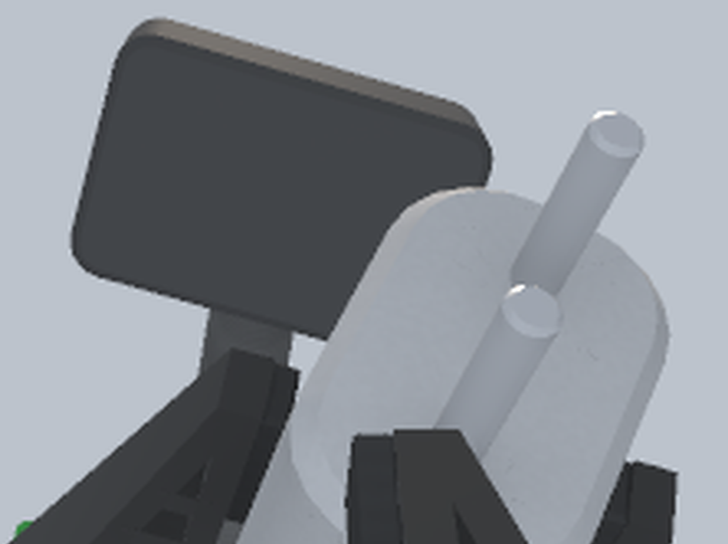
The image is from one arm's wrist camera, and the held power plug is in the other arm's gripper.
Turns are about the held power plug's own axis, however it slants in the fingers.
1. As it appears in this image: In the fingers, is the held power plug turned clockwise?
yes
